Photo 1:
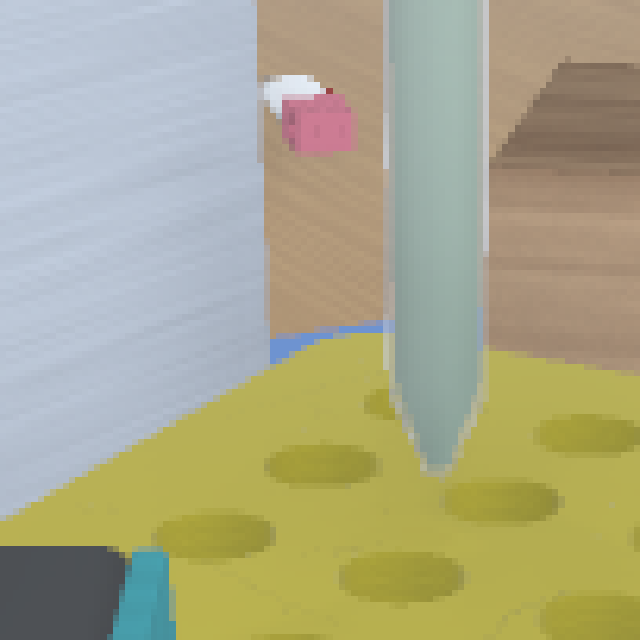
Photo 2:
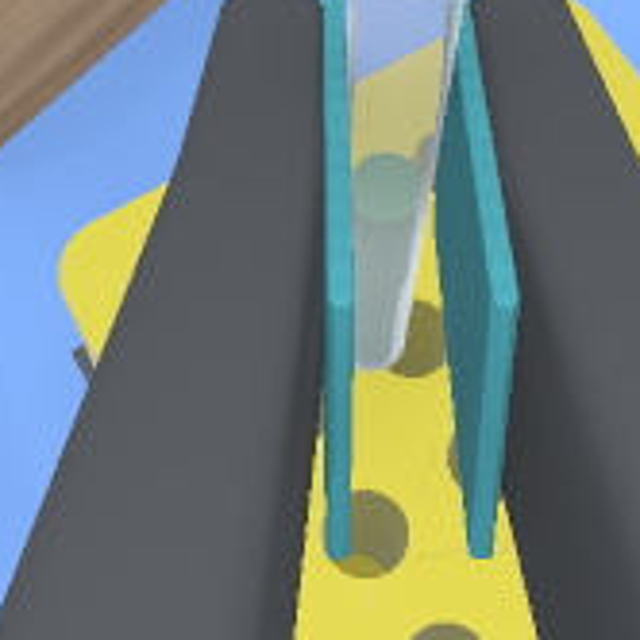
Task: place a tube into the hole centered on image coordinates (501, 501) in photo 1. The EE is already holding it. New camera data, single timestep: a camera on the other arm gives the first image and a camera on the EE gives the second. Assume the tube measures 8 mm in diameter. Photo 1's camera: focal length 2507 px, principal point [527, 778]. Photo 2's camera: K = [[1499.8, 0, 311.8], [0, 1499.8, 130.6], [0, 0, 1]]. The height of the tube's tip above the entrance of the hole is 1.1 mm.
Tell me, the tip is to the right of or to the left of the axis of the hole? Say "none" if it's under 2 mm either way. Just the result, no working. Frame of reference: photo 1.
left
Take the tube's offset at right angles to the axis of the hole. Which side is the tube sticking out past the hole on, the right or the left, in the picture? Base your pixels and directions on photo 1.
left
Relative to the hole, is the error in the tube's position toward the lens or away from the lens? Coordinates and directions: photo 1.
Away from the lens
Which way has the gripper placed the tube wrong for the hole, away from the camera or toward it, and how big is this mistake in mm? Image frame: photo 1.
Away from the camera, 3 mm.
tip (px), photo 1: [438, 474]
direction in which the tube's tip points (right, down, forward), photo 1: [-0.01, 0.88, 0.48]
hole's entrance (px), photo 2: [411, 337]
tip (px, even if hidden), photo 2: [367, 357]
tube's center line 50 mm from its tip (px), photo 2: [386, 179]
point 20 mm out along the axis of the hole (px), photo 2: [422, 277]
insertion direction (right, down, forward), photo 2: [0.00, 0.45, 0.90]
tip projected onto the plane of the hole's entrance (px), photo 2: [367, 360]
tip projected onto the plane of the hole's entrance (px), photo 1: [438, 486]
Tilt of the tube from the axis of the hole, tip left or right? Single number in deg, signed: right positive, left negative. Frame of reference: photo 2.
0
